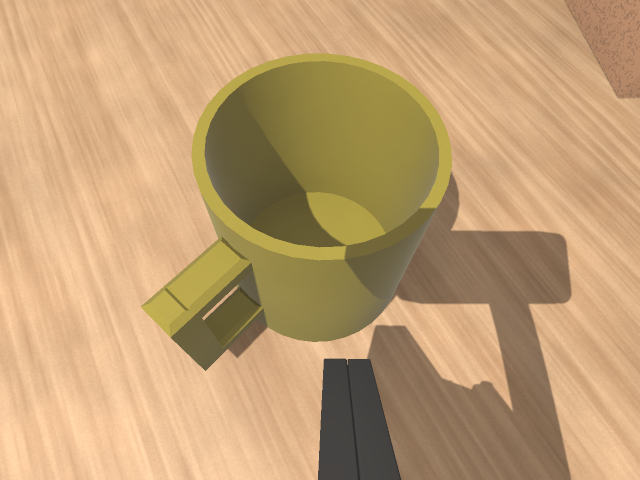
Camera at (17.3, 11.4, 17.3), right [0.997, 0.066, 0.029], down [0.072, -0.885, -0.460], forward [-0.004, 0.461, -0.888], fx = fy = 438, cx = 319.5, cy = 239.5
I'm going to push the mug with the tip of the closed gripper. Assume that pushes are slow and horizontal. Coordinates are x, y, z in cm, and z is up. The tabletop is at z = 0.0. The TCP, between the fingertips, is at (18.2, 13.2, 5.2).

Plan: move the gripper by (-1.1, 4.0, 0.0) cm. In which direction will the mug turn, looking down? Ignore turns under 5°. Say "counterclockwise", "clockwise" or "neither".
neither

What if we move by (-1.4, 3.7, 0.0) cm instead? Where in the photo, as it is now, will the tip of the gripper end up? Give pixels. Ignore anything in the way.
(304, 261)

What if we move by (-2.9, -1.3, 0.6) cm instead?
(224, 437)

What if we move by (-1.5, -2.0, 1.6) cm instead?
(275, 472)

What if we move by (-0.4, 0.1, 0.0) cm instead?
(329, 388)

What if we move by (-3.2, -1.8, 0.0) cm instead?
(213, 461)

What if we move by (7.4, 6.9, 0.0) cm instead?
(571, 195)
